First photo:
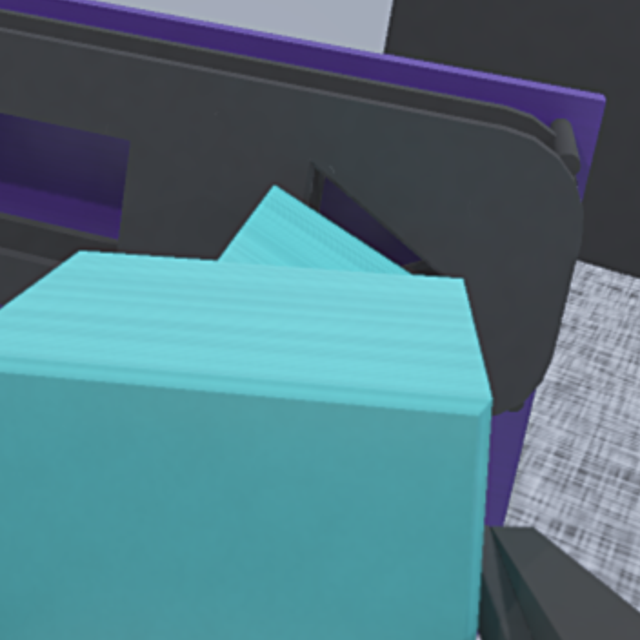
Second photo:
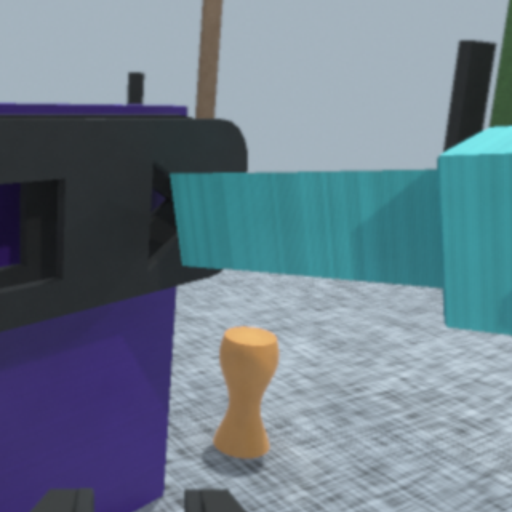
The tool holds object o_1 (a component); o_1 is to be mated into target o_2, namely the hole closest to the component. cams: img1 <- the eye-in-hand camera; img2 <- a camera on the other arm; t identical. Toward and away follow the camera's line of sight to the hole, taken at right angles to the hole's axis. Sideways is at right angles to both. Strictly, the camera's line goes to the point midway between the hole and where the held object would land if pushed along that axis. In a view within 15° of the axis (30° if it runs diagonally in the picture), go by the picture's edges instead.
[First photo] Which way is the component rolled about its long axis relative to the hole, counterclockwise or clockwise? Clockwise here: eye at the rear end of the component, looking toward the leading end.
Counterclockwise
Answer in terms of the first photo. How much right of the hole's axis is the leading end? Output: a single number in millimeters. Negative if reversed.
-5.5
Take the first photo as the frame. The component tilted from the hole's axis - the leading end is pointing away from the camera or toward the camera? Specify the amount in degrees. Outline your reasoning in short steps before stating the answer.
Leading end at (317,268)
50 mm back along its center line: (293,343)
If it were straight, that would be at (262,379)
The difference has a component of 44.4 px toward the camera
At about 5.83 px/mm, that's 44.4 / 5.83 = 7.6 mm
Its rear end leans asin(7.6 / 50) = 9° that way, so its leading end points away from the camera
Answer: Away, 9°
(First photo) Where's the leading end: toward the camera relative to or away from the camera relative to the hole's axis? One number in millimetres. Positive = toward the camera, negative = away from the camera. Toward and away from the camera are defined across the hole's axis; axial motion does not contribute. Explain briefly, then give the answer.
The first photo: leading end at (317,268), hole at (349,264)
The second photo: leading end at (192,213), hole at (172,213)
Let g be the gap along the axis, d the offset away from the first photo's camera, and s the offset to the right in the first photo
s ≈ -5.5 mm
In the first photo it looks 3.4 mm out along the axis: 0.37 g + 0.93 d + 0.03 s = 3.4
In the second photo it looks 6.7 mm out along the axis: 0.75 g + 0.01 d + 0.66 s = 6.7
Solving: g = 13.8 mm, d = -1.7 mm
Answer: 1.7
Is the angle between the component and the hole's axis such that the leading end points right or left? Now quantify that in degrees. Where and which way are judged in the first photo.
Left, 2°
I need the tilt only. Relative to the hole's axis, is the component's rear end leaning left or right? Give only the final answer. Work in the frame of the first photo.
Right
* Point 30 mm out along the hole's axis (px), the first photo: (326,319)
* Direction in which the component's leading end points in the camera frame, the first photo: [0.15, -0.10, 0.98]
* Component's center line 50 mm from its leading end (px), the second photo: (323,217)
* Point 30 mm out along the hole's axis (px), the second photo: (237,228)
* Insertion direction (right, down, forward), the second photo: [-0.71, -0.19, 0.68]
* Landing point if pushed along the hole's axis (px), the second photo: (164,207)
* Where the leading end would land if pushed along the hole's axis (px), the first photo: (328,246)
